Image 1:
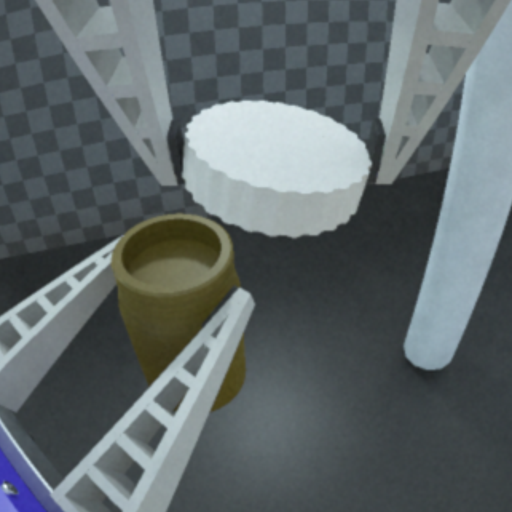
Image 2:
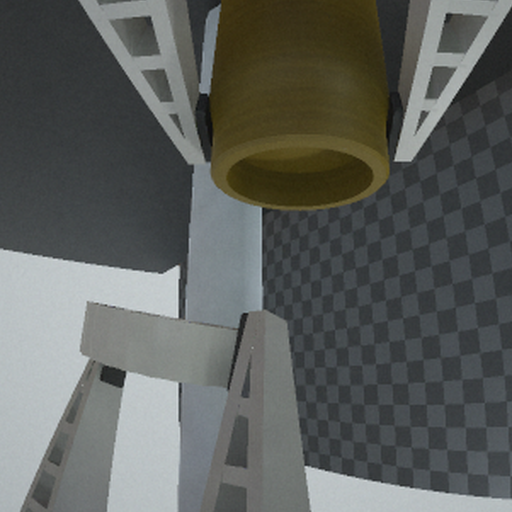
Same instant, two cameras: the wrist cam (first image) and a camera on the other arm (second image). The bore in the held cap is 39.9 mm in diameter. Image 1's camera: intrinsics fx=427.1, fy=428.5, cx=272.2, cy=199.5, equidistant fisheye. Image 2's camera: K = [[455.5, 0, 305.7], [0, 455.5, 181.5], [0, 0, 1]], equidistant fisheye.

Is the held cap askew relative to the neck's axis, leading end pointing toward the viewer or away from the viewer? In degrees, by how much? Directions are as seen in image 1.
2 degrees away

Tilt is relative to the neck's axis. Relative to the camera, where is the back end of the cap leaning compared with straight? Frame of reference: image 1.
Toward the camera

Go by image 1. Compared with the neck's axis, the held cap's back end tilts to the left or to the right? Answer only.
right

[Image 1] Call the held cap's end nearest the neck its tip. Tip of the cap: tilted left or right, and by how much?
Left by 9°

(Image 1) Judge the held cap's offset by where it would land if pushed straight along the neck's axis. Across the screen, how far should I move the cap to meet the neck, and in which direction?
30 mm to the left

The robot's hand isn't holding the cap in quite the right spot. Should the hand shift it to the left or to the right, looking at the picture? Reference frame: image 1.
It should shift it to the left.

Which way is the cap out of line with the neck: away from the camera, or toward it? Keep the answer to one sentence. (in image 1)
It is out of line toward the camera.

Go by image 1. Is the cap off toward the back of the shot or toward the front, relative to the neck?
Toward the front
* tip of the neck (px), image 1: (170, 249)
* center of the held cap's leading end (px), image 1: (272, 178)
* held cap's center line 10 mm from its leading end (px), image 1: (279, 143)
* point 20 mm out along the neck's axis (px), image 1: (161, 195)
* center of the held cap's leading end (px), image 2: (183, 320)
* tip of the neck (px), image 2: (300, 181)
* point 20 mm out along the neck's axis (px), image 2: (301, 273)
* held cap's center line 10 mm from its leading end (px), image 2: (177, 361)
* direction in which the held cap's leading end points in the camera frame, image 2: [0.12, -0.94, 0.32]
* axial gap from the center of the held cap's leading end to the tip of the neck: 28 mm
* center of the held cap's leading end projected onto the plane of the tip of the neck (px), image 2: (190, 206)
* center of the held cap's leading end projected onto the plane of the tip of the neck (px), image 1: (271, 260)
